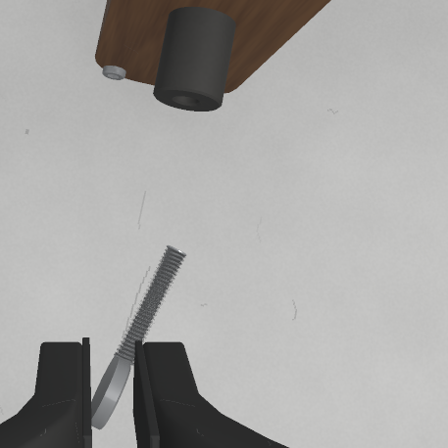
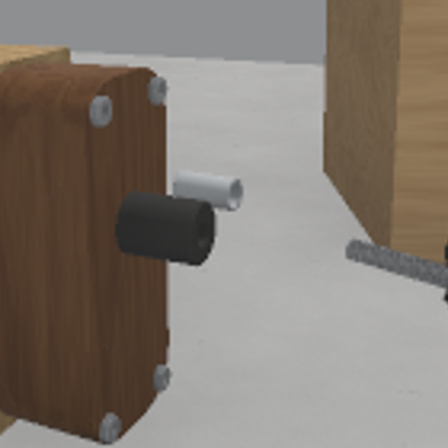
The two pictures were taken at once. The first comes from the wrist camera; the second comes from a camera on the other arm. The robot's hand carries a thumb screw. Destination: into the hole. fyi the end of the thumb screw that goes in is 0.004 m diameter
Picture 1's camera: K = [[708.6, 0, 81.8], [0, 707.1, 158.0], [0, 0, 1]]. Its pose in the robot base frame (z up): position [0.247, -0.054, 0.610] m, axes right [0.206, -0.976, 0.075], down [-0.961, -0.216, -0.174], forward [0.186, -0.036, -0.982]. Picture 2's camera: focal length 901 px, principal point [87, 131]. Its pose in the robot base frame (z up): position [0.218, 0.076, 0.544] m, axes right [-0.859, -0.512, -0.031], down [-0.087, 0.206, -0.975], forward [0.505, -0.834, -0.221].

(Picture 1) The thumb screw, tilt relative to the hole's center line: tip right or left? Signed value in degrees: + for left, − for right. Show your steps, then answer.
Tip at [177, 249]
30 mm back along its center line: [100, 408]
If it were straight, that would be at [144, 425]
The difference has a component of 46.9 px left
At about 5.99 px/mm, that's 46.9 / 5.99 = 7.8 mm
Its rear end leans asin(7.8 / 30) = 15° that way, so its tip points right
Answer: -15
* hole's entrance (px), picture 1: [186, 101]
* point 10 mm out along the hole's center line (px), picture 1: [176, 153]
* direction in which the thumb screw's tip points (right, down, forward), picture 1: [0.45, -0.88, 0.15]
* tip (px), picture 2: [350, 248]
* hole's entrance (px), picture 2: [203, 233]
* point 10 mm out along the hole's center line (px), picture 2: [253, 241]
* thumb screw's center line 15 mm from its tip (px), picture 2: [431, 272]
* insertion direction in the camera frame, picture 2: [-0.86, -0.09, 0.51]
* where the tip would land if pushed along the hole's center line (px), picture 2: [210, 227]
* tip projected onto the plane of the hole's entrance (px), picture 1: [203, 104]

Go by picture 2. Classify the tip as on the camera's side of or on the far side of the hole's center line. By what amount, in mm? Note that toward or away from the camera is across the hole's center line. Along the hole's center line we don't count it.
far side, 2.8 mm

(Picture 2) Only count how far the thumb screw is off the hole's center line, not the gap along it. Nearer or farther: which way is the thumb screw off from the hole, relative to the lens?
Farther
